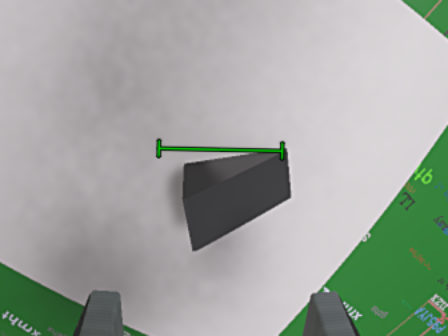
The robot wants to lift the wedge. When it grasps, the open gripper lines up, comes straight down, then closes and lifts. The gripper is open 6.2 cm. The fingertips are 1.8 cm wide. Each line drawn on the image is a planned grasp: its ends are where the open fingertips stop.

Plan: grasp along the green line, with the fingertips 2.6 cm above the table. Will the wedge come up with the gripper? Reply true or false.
false
